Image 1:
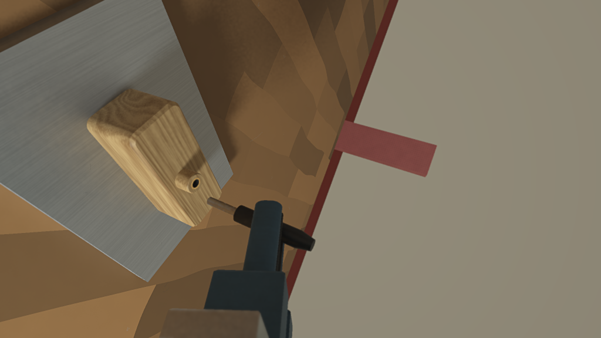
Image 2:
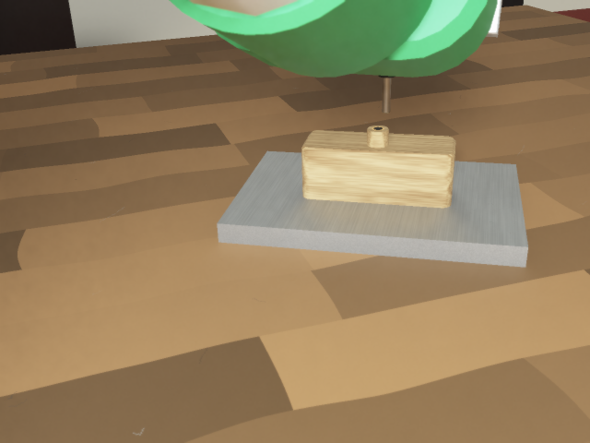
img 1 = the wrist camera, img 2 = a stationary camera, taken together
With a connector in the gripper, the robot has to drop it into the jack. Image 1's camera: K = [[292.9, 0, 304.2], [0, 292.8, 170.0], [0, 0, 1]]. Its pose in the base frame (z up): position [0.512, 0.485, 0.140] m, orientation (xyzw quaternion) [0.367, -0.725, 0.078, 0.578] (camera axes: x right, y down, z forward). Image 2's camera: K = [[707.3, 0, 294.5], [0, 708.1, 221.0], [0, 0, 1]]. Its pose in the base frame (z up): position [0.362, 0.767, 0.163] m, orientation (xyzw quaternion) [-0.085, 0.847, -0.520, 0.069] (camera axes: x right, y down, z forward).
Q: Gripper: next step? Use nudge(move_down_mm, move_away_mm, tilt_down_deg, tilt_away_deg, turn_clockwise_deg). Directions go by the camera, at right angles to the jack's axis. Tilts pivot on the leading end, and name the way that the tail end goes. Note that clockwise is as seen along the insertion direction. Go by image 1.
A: nudge(-5.0, -2.2, 0, 0, 0)

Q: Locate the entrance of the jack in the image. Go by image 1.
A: (195, 183)

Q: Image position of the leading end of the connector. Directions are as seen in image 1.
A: (208, 200)

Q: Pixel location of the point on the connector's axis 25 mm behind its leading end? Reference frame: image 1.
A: (251, 218)

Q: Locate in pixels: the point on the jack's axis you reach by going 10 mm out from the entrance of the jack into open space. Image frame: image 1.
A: (211, 190)

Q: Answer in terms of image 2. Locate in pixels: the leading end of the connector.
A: (385, 112)

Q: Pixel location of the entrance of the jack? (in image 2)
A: (378, 128)

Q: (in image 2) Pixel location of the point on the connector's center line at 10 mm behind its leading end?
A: (386, 92)

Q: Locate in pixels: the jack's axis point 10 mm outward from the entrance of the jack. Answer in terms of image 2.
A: (378, 109)

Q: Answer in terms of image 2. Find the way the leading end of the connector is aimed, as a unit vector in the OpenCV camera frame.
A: [0.03, 0.89, 0.45]

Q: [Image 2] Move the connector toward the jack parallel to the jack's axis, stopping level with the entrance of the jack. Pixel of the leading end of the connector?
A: (385, 131)

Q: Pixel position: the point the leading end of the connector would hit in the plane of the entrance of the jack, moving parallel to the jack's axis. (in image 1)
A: (193, 193)
